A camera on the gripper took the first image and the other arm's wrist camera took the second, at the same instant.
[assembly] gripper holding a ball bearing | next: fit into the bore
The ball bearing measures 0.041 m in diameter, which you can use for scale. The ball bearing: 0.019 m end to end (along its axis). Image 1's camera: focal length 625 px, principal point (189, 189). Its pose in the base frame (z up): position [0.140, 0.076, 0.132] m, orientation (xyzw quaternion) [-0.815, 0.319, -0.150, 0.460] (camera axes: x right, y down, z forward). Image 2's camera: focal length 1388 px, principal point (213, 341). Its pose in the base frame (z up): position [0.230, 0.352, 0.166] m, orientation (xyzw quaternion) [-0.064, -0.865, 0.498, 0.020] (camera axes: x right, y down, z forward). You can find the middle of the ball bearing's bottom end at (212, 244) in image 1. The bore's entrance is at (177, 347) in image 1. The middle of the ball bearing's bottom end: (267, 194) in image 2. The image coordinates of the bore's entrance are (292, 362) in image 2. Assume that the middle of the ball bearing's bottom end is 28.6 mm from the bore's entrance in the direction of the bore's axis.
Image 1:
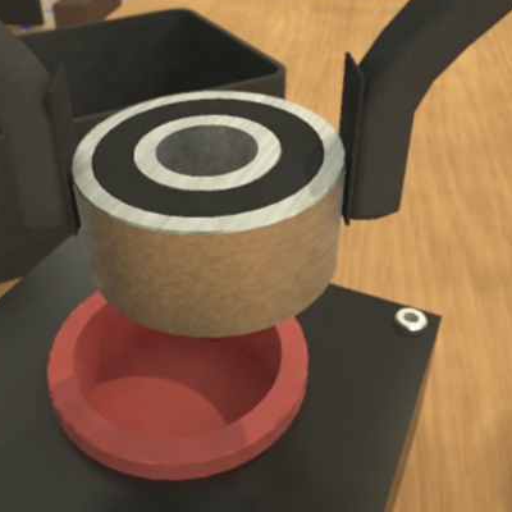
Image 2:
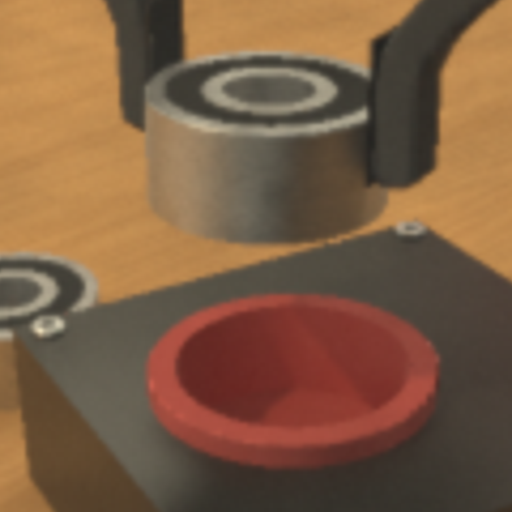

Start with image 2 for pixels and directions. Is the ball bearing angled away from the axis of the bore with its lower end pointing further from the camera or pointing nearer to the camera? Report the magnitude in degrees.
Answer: 1.0 deg nearer
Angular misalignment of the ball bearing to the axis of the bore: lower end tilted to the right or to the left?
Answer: Left
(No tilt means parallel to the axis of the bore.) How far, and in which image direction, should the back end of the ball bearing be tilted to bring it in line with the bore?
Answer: 1.6° to the left
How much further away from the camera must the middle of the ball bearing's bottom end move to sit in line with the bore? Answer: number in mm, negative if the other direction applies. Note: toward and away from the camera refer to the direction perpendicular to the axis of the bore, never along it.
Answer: -8
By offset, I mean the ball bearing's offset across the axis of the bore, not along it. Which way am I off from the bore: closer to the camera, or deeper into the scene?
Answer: Deeper into the scene.
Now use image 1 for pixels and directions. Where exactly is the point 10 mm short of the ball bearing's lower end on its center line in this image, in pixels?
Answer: (209, 195)
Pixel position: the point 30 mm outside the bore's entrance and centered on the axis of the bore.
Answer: (166, 223)
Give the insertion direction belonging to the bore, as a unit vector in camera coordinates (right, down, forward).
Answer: [0.05, 0.85, 0.53]
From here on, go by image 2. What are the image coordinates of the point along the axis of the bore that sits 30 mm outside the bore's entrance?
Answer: (292, 206)
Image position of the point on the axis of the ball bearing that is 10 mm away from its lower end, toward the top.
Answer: (268, 138)
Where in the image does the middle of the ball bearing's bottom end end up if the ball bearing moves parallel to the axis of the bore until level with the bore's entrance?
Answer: (268, 339)
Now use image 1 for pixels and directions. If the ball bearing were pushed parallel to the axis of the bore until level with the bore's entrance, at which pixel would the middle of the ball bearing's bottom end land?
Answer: (216, 364)
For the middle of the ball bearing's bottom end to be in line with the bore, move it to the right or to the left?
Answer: Left
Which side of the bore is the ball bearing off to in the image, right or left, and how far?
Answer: Right, 8 mm
